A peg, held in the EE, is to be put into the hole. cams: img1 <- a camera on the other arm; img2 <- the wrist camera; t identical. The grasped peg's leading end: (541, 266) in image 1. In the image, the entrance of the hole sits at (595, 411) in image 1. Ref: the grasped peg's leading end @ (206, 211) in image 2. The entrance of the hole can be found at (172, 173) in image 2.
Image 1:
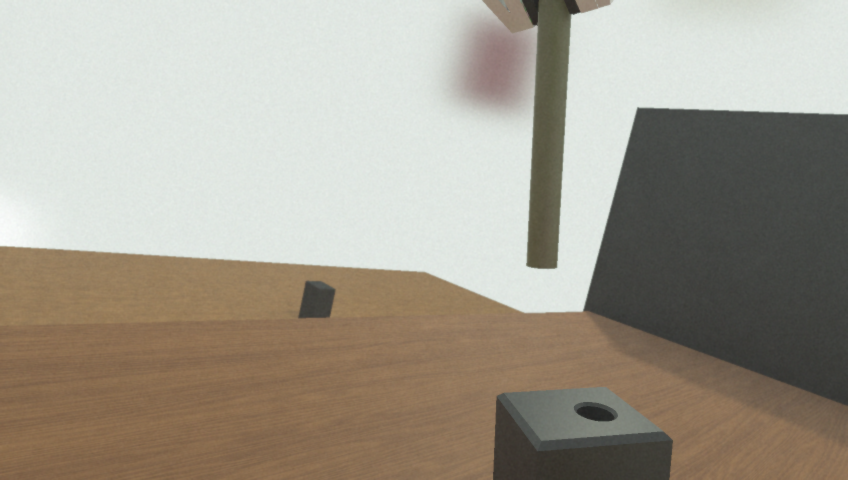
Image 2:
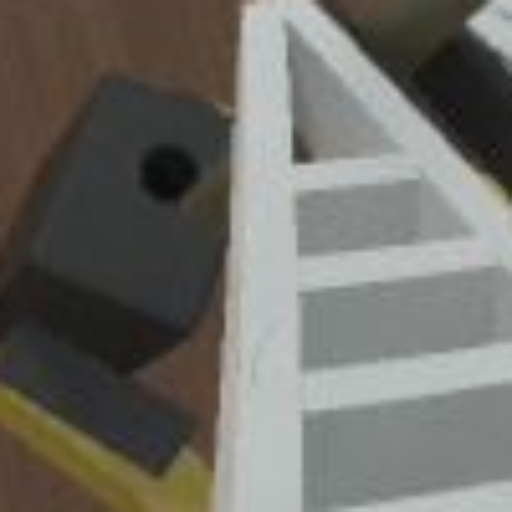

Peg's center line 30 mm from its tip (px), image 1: (552, 62)
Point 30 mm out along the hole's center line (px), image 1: (607, 228)
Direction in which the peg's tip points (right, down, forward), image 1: [-0.02, 0.99, 0.12]
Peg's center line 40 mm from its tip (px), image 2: (381, 50)
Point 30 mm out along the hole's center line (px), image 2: (266, 75)
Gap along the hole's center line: 24.1 mm
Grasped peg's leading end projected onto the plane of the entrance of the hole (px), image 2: (134, 273)
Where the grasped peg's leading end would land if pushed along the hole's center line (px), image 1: (533, 416)

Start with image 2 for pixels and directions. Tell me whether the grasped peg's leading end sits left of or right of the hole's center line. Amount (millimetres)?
Left, 4.7 mm

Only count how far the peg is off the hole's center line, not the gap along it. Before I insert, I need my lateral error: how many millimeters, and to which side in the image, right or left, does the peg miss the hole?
4.7 mm, left

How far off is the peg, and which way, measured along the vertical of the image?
9.7 mm toward the bottom
